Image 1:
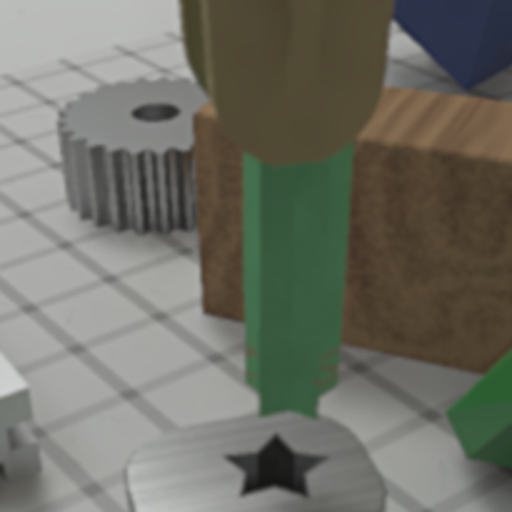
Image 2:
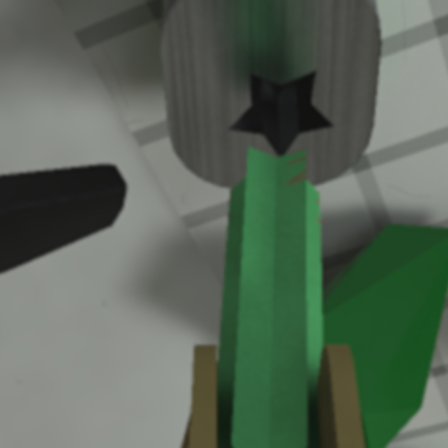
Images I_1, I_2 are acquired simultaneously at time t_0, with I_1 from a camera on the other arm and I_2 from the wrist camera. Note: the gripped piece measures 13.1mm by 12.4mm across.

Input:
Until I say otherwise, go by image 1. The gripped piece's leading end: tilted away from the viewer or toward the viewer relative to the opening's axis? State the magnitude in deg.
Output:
3 deg away
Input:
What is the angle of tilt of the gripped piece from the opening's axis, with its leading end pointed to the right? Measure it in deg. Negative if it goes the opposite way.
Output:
-1
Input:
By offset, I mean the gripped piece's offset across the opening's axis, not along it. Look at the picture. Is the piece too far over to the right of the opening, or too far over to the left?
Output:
right
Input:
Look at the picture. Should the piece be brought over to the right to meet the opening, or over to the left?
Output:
left
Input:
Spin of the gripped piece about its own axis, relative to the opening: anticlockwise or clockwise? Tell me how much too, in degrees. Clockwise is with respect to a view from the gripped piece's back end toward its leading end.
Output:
2 deg clockwise
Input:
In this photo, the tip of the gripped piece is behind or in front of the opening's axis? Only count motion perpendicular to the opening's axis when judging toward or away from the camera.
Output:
in front
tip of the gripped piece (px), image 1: (290, 398)
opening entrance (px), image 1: (275, 467)
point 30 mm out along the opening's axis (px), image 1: (275, 288)
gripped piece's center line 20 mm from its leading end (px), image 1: (293, 274)
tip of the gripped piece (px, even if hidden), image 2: (275, 175)
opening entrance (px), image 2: (281, 112)
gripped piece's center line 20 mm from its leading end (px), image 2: (273, 270)
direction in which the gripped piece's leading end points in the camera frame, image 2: [0.05, -0.78, 0.62]
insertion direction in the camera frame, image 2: [0.00, -0.78, 0.63]
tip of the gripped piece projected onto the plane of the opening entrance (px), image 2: (272, 123)
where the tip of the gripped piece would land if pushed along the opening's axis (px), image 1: (289, 470)
